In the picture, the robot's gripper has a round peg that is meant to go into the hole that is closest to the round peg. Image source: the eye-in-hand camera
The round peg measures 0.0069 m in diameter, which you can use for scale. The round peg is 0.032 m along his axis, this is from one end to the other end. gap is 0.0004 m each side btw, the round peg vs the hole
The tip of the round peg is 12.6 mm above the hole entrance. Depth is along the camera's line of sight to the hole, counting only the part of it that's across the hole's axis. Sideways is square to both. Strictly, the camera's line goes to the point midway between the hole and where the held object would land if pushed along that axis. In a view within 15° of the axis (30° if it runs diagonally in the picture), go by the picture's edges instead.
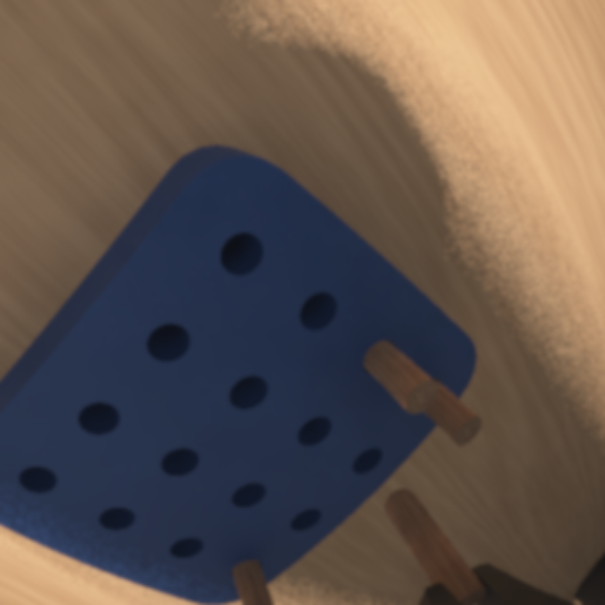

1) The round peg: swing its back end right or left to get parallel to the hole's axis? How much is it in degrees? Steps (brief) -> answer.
Tip at (394, 494)
30 mm back along its center line: (464, 595)
If it were straight, that would be at (466, 594)
The difference has a component of 2.1 px left
At about 6.1 px/mm, that's 2.1 / 6.1 = 0.3 mm
Its back end leans asin(0.3 / 30) = 1° that way, so its tip points right
Final answer: 1 degree right

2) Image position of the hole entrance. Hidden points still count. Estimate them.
(367, 461)

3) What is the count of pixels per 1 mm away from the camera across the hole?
2.6

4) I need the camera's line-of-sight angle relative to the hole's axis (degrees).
51

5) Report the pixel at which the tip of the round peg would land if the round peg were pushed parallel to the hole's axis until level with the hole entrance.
(368, 460)
